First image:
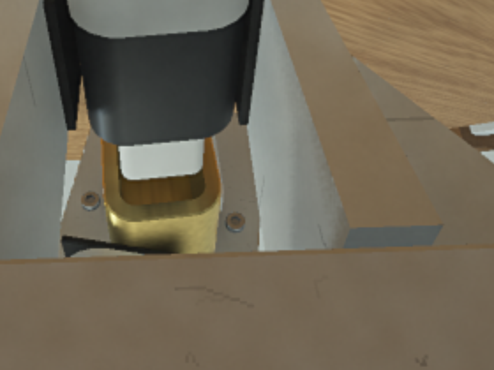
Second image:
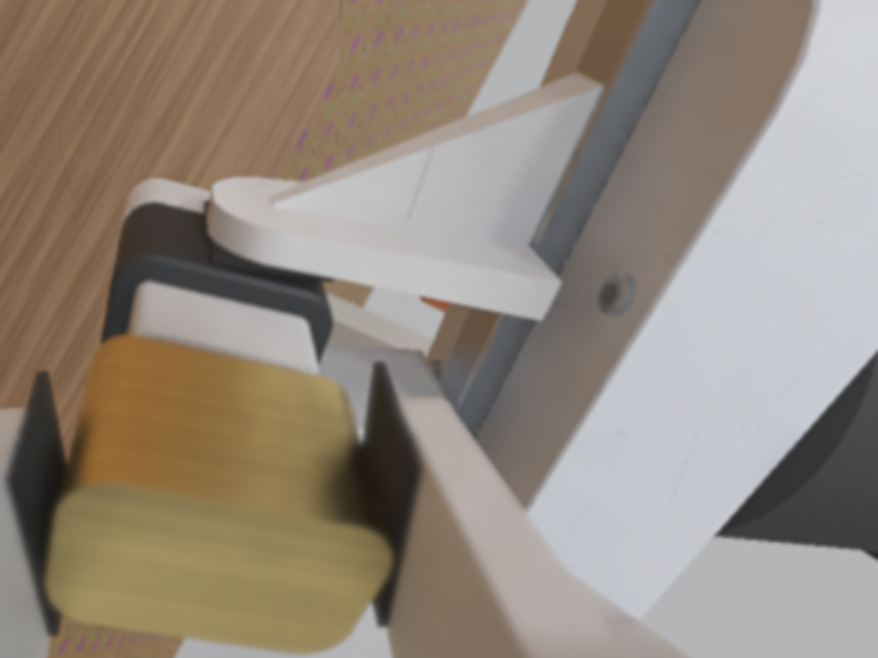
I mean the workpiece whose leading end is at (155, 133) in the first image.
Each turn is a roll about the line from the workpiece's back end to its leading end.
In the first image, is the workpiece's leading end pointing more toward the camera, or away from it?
Toward

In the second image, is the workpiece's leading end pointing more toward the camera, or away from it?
Away

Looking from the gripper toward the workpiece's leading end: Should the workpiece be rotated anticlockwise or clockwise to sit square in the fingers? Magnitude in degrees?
16 degrees anticlockwise
